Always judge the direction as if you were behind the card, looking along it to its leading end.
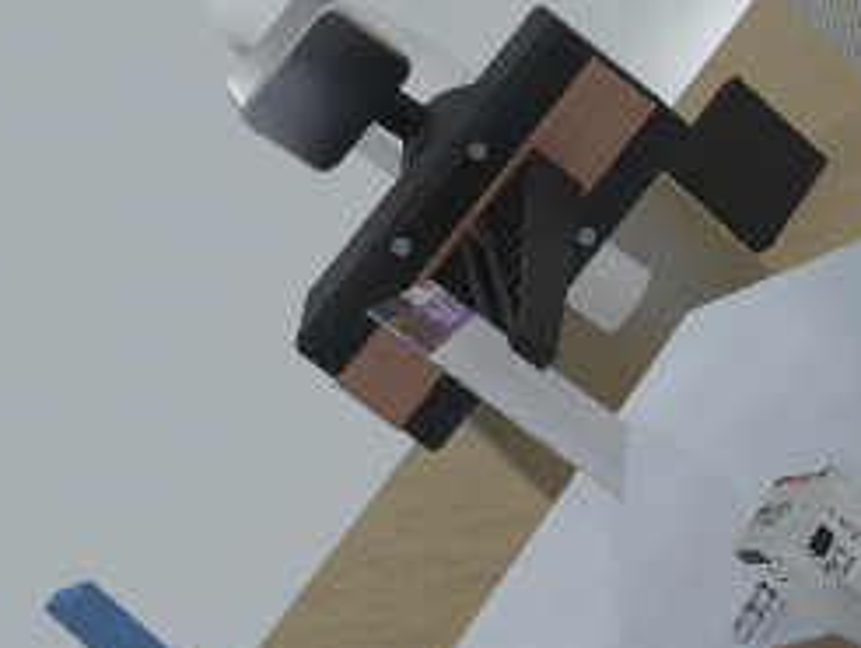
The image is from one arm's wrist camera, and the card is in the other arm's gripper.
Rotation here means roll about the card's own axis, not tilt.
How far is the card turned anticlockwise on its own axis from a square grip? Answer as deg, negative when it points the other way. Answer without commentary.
-3
